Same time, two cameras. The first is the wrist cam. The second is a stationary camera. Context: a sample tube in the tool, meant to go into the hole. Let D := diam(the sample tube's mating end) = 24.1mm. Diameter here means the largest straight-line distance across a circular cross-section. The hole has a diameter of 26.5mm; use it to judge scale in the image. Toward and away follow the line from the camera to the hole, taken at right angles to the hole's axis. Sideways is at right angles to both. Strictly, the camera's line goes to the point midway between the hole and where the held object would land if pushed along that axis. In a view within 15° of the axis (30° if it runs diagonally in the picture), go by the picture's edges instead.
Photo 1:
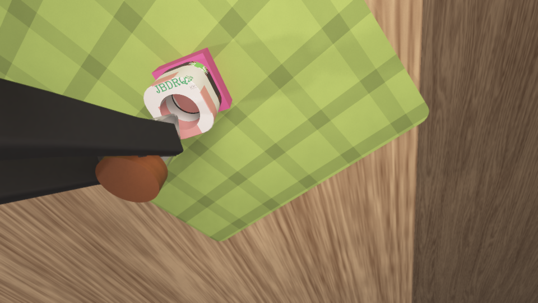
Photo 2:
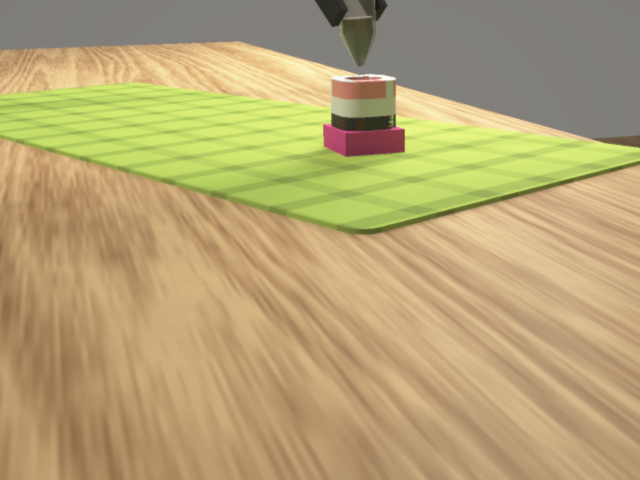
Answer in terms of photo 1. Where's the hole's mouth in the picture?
[180, 112]
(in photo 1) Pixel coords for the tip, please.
[173, 117]
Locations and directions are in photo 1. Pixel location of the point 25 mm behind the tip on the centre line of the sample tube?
[157, 140]
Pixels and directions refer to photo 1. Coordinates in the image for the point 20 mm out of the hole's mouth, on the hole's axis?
[170, 127]
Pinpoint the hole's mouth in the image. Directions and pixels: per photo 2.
[363, 78]
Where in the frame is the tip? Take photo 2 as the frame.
[360, 66]
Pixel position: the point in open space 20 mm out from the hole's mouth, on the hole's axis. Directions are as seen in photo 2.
[363, 48]
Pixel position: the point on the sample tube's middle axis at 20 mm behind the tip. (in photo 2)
[358, 36]
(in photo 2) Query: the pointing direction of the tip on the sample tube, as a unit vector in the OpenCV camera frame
[0.07, 0.95, 0.30]
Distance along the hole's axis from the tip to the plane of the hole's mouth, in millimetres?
8 mm
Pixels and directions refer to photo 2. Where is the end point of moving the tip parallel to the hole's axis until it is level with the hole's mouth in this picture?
[360, 78]
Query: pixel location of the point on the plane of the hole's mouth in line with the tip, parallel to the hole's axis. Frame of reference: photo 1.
[177, 112]
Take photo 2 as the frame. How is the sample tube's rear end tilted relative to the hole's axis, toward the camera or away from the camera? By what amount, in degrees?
2° toward
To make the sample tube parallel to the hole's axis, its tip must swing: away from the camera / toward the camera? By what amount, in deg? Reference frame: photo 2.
2° toward
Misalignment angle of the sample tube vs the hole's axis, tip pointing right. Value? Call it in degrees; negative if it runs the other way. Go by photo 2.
+3
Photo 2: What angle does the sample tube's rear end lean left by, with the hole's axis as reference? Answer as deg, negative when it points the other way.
+3
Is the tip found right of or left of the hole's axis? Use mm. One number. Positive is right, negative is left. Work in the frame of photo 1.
-2
